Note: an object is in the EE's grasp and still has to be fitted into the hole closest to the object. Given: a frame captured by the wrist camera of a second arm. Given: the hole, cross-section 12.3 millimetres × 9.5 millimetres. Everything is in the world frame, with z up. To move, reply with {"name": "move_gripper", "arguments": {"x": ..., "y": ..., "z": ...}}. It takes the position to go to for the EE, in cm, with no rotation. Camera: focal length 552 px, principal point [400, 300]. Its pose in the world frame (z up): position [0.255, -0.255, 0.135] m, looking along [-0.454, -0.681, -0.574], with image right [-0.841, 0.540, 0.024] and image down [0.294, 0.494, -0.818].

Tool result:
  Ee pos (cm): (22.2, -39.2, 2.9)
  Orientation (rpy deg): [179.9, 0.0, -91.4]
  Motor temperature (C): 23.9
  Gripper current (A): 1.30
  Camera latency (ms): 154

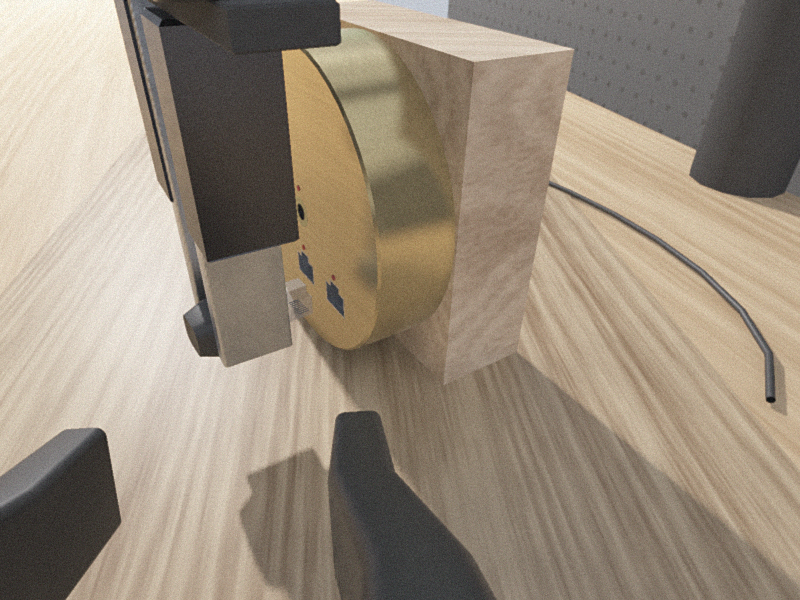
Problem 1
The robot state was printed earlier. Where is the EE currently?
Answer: (22.2, -39.2, 2.9)
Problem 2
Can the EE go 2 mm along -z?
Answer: {"name": "move_gripper", "arguments": {"x": 22.2, "y": -39.2, "z": 2.7}}
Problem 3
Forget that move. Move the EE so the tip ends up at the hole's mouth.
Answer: {"name": "move_gripper", "arguments": {"x": 21.1, "y": -39.2, "z": 2.4}}
